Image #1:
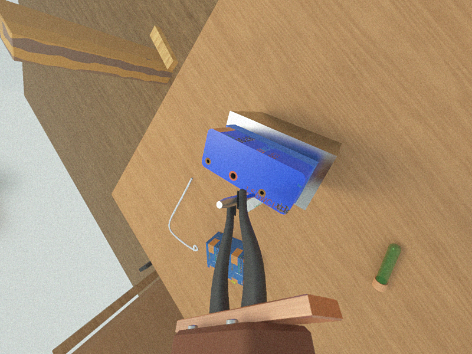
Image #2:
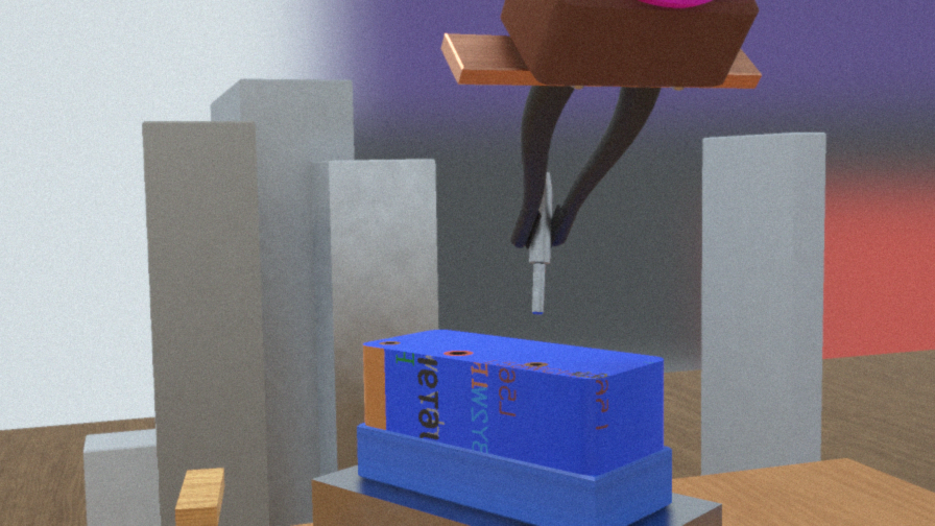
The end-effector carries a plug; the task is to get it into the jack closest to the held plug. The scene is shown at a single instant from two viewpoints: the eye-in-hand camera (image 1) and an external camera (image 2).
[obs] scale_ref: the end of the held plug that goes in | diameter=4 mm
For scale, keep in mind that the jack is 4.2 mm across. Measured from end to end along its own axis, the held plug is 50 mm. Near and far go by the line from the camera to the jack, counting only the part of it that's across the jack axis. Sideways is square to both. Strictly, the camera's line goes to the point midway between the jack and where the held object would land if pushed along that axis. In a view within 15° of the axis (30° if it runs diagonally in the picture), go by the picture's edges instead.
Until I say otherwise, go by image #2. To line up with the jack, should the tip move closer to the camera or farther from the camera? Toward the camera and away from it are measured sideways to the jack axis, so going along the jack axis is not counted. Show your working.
Image #2: tip at (537, 314), jack at (536, 364)
Image #1: tip at (253, 195), jack at (261, 192)
Let g be the gap along the axis, d the offset away from image #2's camera, and s the offset to the right in image #2
s ≈ 0.7 mm
In image #2 it looks 17.5 mm out along the axis: 0.98 g + 0.19 d = 17.5
In image #1 it looks -3.3 mm across the axis (down is positive): -0.87 d + 0.5 s = -3.3
Solving: g = 17.0 mm, d = 4.2 mm
=> closer
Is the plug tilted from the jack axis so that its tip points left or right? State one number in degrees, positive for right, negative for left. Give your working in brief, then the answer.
Tip at (537, 314)
30 mm back along its center line: (540, 229)
If it were straight, that would be at (536, 227)
The difference has a component of 4.2 px right
At about 2.88 px/mm, that's 4.2 / 2.88 = 1.5 mm
Its rear end leans asin(1.5 / 30) = 3° that way, so its tip points left
=> -3
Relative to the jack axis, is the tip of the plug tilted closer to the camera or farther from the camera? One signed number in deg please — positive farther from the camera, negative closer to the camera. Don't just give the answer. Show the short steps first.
If it were straight, the plug would be seen about 82° from end-on
It's seen about 96° from end-on
Its rear end leans 96 - 82 = 14° farther from the camera, so its tip points closer to the camera
=> -14
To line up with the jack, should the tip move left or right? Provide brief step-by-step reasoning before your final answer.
Tip at (537, 314), jack at (536, 364)
Gap along the axis ≈ 17.0 mm
Pushed straight in, it lands at (538, 362)
Its miss has a component of 2.0 px right
Scale that way ≈ 2.89 px/mm
Offset = 2.0 / 2.89 = 0.7 mm
=> left
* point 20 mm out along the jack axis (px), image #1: (252, 200)
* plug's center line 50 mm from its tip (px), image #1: (219, 204)
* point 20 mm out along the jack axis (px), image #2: (535, 307)
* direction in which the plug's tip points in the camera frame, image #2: [-0.05, 0.99, -0.14]
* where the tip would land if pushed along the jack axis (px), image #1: (261, 188)
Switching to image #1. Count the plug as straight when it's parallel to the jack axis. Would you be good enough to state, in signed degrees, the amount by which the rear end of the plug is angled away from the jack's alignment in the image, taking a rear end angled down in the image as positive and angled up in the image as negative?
-11°
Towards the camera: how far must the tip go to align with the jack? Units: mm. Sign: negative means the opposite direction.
-2.6
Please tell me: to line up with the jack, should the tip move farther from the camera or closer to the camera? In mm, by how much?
farther, 2.6 mm
